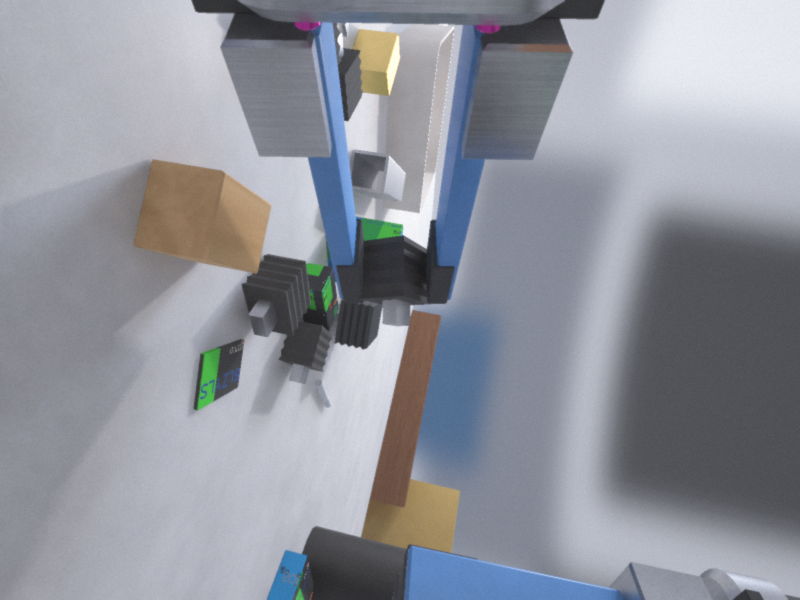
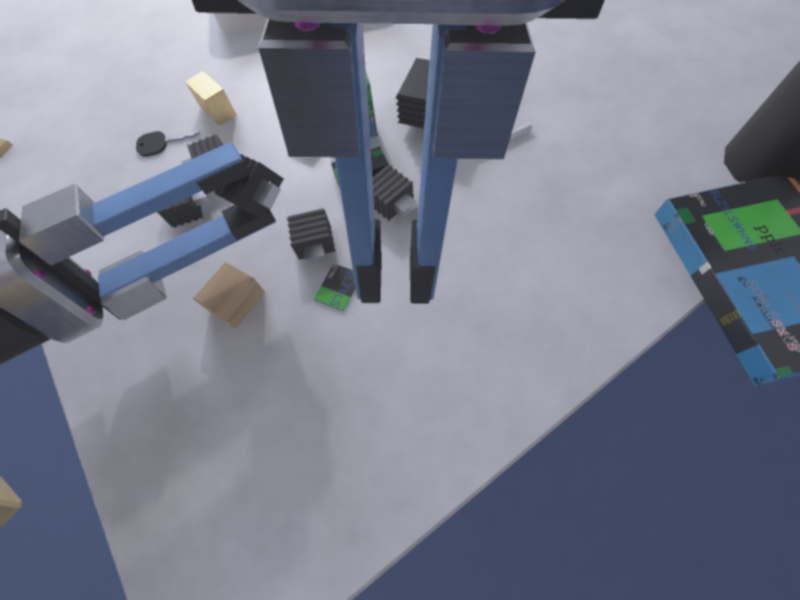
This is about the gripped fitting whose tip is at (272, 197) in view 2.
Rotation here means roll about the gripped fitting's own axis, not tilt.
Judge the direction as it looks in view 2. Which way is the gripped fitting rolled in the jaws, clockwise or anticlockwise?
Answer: Anticlockwise
